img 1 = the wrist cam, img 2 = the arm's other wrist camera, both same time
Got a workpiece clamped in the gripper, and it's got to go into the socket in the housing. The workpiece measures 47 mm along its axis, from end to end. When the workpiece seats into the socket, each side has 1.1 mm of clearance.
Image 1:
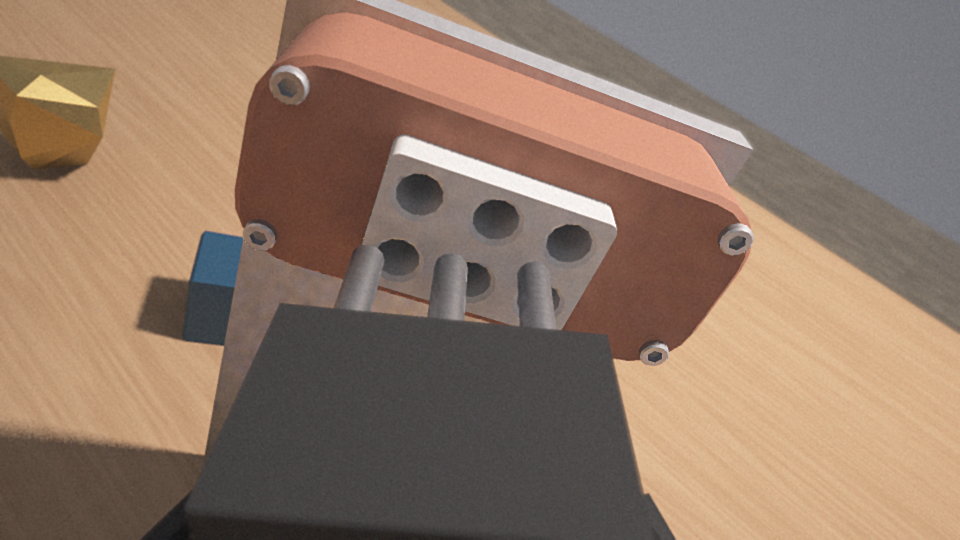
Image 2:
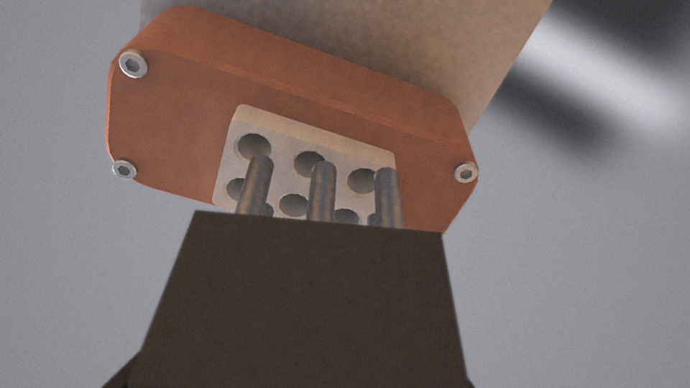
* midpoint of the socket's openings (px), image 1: [482, 253]
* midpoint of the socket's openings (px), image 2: [301, 188]
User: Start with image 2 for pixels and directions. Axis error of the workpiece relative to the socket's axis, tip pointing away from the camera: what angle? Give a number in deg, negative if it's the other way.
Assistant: -2
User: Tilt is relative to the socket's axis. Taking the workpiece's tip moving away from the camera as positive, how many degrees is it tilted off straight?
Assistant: -2°
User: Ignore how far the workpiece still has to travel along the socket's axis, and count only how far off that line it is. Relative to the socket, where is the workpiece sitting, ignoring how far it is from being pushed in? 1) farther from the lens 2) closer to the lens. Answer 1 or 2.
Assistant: 2
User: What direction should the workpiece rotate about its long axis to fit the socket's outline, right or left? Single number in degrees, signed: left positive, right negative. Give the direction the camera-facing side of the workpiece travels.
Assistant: -14
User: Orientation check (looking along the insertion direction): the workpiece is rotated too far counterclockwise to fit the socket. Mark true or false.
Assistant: True
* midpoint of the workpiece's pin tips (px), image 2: [322, 194]
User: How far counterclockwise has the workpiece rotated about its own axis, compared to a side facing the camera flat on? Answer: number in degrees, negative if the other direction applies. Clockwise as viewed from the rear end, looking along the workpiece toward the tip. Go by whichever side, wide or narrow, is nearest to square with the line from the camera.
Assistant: 0
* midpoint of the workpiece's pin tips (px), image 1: [447, 300]
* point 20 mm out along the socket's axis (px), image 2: [291, 254]
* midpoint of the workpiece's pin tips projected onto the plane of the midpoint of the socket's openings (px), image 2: [324, 173]
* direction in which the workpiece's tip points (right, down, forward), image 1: [0.02, -0.55, 0.83]
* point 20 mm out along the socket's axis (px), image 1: [479, 340]
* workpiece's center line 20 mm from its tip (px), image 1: [437, 395]
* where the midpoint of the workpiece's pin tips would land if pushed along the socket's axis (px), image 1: [450, 273]
